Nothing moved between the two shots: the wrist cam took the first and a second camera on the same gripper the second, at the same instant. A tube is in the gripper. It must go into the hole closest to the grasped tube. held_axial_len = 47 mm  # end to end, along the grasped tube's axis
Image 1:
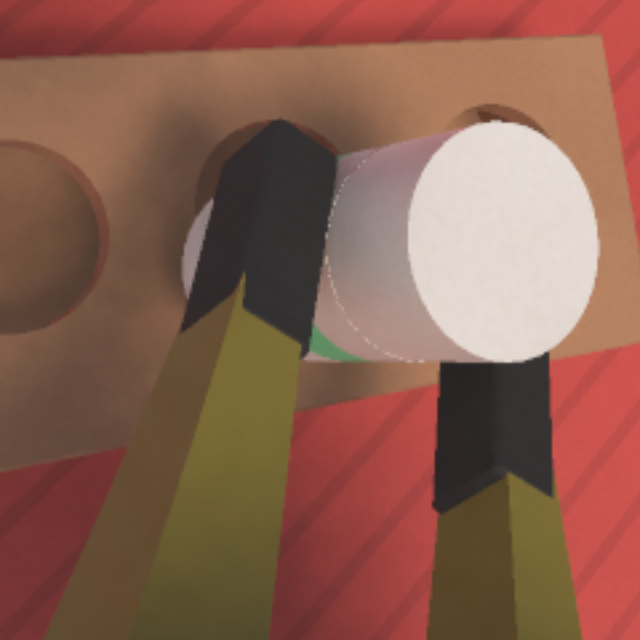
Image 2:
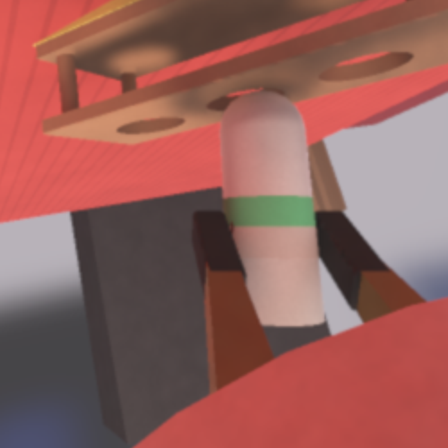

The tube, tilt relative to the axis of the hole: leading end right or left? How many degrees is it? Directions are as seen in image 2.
Right, 7°
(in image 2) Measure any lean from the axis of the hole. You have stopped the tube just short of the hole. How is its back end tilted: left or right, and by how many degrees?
Left, 7°
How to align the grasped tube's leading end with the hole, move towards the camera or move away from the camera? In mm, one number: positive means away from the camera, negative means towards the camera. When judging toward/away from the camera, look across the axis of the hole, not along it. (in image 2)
+8
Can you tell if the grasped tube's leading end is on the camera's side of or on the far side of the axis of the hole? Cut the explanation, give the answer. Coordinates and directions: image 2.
Camera's side
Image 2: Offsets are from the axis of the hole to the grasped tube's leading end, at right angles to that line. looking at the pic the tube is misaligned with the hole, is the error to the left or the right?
to the right
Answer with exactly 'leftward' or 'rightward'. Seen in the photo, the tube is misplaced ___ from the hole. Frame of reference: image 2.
rightward
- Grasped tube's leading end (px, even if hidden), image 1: (236, 270)
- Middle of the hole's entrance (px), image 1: (280, 206)
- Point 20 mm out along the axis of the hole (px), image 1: (357, 176)
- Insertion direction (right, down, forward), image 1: [-0.51, 0.19, 0.84]
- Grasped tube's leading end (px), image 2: (258, 92)
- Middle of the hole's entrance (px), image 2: (244, 100)
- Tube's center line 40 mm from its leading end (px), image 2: (273, 281)
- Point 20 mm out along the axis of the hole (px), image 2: (261, 183)
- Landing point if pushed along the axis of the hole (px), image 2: (258, 90)
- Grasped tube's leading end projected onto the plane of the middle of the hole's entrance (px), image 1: (234, 271)
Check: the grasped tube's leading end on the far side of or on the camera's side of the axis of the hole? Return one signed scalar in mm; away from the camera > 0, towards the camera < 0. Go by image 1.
-7
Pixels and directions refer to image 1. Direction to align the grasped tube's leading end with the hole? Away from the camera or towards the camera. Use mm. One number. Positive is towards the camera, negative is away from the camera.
-7
